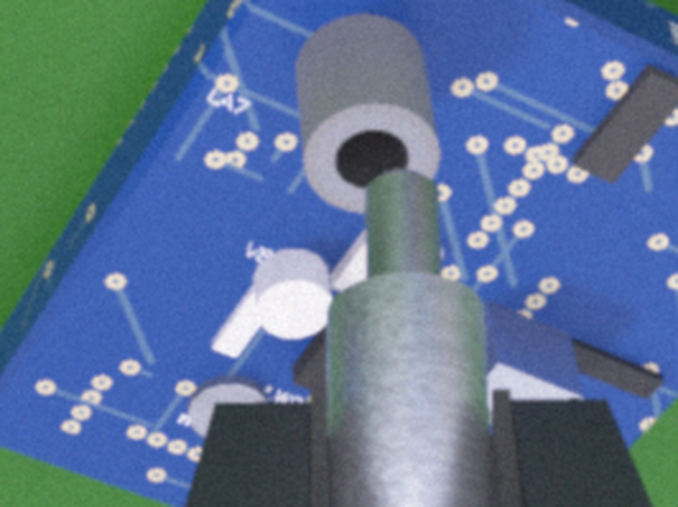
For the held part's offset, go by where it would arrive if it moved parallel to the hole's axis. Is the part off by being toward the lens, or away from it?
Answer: Toward the lens, 4 mm.
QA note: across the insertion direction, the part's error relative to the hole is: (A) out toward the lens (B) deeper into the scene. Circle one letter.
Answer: A
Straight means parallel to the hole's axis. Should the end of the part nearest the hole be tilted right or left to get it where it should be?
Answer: left
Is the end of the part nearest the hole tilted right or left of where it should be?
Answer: right
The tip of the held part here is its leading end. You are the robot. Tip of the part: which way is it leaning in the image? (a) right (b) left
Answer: a
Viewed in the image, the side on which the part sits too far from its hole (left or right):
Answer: Right
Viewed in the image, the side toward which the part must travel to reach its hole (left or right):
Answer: Left
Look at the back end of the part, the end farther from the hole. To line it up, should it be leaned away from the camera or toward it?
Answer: Toward it
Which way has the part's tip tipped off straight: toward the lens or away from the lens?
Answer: Toward the lens, by 18°.
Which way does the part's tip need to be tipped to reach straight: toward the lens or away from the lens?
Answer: Away from the lens, by 18°.
